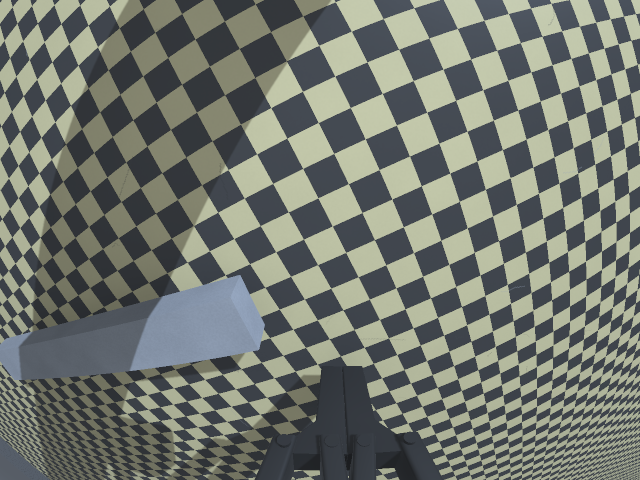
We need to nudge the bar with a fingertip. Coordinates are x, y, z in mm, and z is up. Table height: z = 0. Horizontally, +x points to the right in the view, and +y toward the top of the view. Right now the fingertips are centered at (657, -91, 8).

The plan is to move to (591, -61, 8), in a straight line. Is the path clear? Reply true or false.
false

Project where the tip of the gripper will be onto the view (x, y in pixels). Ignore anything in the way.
(174, 315)
